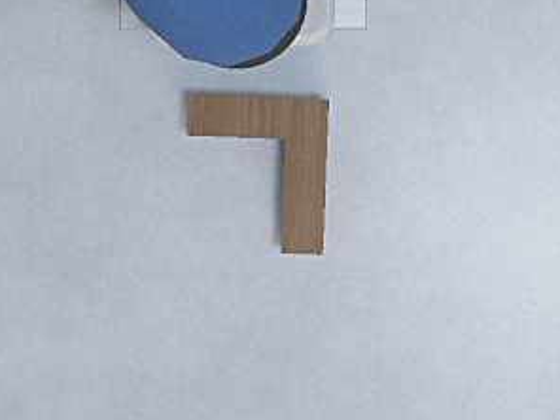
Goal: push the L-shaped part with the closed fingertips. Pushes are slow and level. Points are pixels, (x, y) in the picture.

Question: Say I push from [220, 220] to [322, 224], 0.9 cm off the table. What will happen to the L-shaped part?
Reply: It slides, and turns counterclockwise by about 30° (seen from above).
